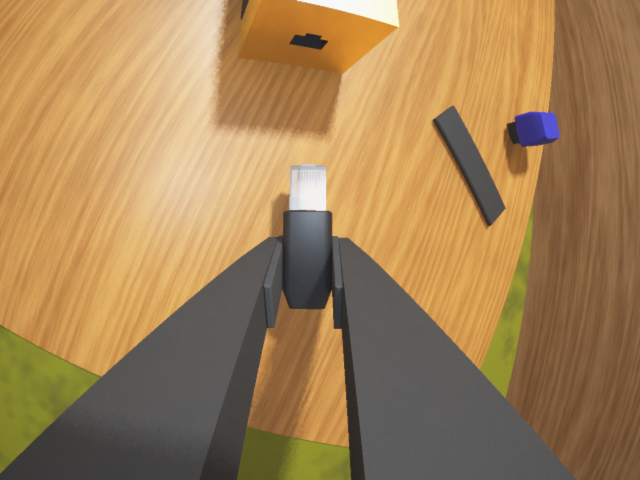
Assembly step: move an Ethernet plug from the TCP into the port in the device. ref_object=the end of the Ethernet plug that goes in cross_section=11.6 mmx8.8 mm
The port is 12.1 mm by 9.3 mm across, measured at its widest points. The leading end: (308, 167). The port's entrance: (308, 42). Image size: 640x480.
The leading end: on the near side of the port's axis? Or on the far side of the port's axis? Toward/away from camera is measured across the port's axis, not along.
Far side
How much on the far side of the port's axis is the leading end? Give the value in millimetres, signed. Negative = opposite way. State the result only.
6
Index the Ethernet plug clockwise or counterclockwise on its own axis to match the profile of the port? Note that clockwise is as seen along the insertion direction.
Clockwise
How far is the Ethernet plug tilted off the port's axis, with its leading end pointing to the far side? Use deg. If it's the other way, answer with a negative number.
4
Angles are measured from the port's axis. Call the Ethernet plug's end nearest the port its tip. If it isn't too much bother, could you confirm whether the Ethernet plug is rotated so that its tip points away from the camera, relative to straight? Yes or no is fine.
Yes
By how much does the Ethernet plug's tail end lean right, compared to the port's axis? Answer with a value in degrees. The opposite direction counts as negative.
0
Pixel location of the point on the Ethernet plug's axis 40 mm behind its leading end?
(307, 289)
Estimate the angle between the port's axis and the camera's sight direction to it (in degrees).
59 deg
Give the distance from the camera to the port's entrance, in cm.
12.8 cm
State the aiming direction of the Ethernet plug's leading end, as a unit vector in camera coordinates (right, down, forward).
[0.01, -1.00, 0.05]
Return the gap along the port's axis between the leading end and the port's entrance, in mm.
44 mm
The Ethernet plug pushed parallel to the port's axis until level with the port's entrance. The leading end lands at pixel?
(309, 50)
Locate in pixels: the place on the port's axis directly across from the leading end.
(307, 164)
